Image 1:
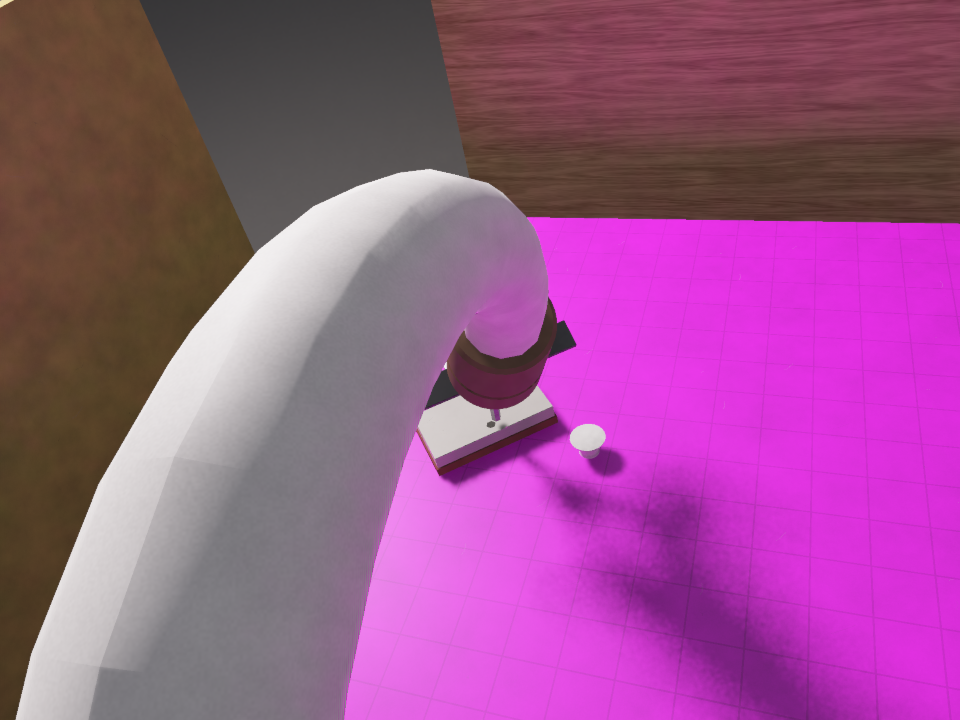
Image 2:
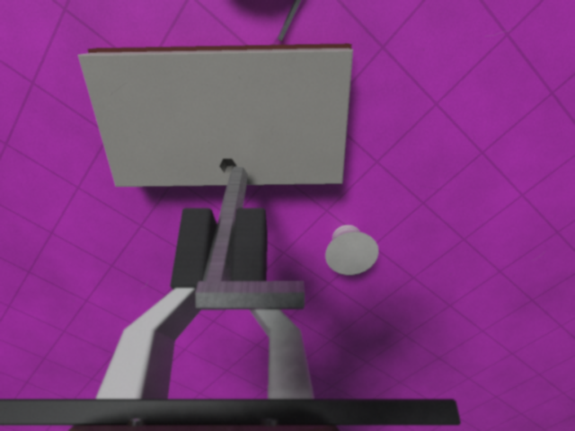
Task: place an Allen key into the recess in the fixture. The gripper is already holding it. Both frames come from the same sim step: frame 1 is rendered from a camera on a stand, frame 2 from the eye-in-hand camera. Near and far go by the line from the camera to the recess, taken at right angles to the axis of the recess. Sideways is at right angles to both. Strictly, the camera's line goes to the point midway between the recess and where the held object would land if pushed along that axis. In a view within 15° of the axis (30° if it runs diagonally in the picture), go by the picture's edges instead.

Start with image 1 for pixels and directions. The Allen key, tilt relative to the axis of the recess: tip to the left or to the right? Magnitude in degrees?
2 degrees left
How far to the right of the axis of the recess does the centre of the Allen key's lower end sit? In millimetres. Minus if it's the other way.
6
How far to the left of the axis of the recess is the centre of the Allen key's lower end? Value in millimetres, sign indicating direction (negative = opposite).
-6
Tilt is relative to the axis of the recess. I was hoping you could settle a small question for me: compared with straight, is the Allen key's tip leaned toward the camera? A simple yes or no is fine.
No
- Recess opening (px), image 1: x=491, y=424
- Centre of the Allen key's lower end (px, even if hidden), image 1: x=496, y=418
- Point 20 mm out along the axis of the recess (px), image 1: x=487, y=409
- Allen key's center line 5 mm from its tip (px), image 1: x=495, y=414
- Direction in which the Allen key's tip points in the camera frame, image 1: [0.14, 0.67, 0.73]
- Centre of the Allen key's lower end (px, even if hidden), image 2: x=239, y=173
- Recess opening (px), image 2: x=228, y=166
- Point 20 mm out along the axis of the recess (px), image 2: x=221, y=182
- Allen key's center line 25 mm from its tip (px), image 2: x=233, y=202
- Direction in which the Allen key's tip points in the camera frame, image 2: [-0.01, -0.58, 0.82]
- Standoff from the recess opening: 6 mm
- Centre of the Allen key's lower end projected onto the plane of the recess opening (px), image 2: x=240, y=168
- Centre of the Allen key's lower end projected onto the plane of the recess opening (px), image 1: x=497, y=422
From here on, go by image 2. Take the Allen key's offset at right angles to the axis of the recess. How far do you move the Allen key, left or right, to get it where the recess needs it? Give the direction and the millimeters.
6 mm left
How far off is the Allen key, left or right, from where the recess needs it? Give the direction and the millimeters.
6 mm right
